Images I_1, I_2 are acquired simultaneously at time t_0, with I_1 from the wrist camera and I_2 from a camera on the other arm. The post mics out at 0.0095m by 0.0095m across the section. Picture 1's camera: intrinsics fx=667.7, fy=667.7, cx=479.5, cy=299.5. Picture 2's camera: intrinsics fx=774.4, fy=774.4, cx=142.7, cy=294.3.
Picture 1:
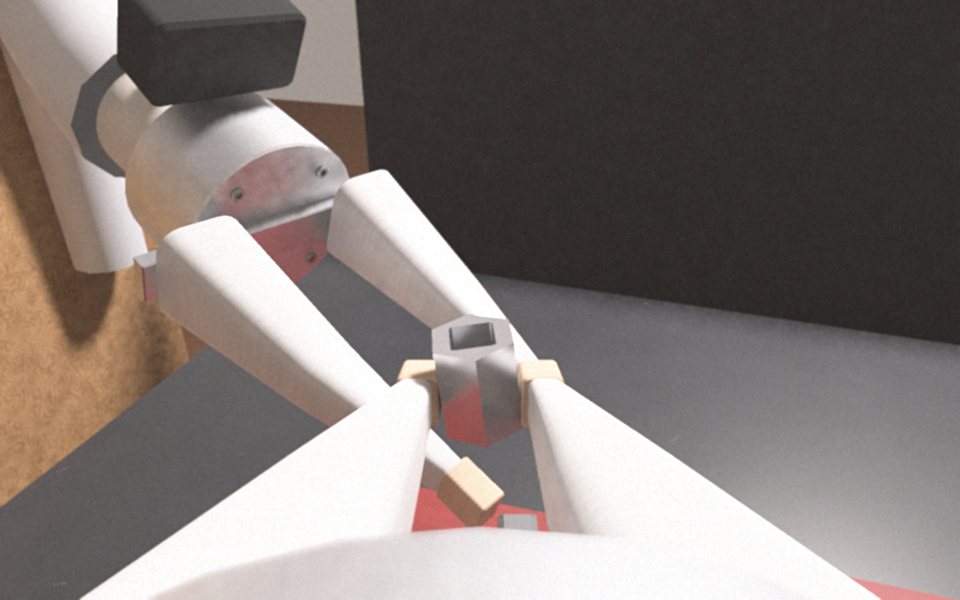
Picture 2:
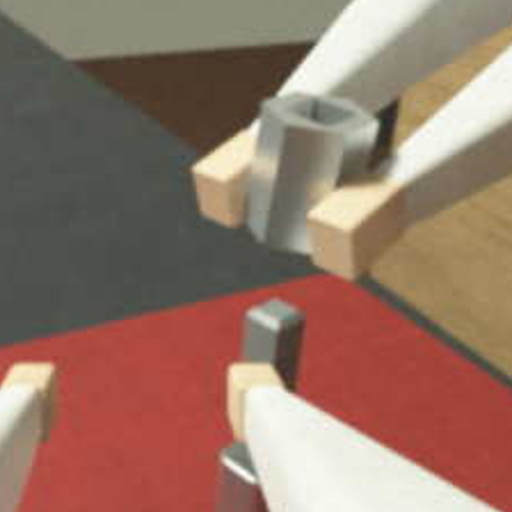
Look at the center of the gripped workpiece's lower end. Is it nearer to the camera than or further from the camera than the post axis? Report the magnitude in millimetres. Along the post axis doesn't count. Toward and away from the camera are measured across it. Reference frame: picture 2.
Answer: Nearer, 12 mm
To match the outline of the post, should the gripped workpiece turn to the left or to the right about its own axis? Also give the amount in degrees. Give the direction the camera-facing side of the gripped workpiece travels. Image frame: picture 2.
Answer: Left, 5 degrees
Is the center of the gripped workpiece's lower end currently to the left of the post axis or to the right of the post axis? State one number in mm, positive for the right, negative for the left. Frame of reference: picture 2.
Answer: 1
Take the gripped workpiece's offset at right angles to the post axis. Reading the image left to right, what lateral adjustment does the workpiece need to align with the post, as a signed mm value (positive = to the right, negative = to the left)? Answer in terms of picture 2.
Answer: -1 mm
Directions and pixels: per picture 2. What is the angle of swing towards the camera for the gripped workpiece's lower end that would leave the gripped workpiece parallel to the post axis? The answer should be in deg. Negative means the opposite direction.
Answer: 4
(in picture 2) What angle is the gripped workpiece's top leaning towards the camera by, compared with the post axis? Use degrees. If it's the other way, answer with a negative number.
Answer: 4
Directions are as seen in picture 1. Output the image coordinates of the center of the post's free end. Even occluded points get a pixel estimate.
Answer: (518, 525)
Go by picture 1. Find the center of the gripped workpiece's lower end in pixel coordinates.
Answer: (483, 420)
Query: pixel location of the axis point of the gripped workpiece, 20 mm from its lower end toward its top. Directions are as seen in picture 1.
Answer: (473, 348)
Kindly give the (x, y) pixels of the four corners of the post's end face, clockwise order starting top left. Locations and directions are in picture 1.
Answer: (501, 513), (533, 513), (535, 538), (502, 538)
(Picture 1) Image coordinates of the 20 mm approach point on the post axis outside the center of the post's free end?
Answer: (520, 461)
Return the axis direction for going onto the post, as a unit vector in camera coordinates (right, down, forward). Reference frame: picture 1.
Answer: [0.00, 0.88, 0.48]
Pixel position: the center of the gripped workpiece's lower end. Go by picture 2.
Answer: (293, 228)
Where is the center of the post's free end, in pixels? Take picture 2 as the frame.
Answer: (276, 309)
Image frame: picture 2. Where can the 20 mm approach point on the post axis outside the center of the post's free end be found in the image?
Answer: (286, 225)
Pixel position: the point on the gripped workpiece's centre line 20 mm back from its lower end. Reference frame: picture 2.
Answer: (316, 128)
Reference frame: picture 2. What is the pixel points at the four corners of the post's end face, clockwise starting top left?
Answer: (251, 308), (274, 297), (302, 311), (278, 323)
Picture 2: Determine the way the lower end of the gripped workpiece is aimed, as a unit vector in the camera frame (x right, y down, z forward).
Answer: [-0.08, 0.82, 0.56]
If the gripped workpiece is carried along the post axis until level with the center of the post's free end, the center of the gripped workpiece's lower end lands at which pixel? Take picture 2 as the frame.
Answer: (280, 339)
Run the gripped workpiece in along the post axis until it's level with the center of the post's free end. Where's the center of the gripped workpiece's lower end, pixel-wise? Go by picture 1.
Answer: (483, 498)
